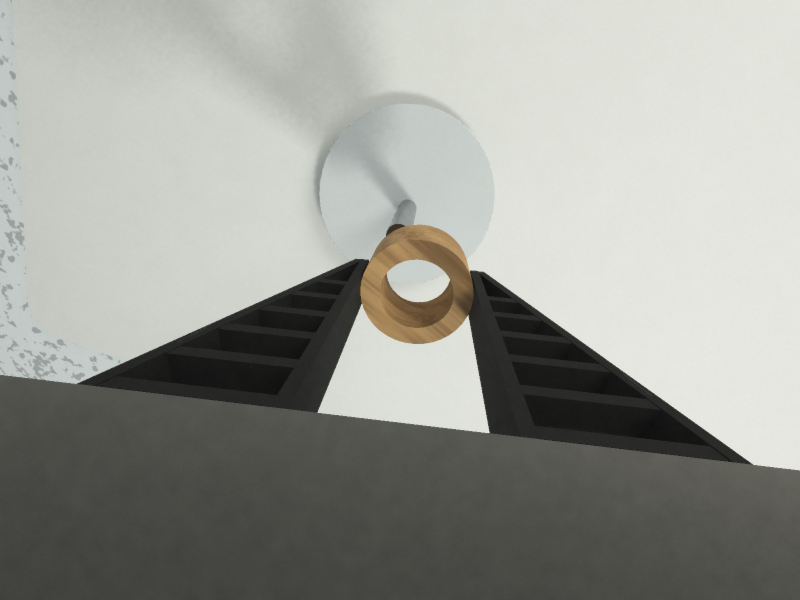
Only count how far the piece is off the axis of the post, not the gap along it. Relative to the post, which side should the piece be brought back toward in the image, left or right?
Left

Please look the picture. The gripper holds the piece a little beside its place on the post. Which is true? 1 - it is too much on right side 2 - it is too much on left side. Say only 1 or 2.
1

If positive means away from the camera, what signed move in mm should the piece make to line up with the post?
-7 mm
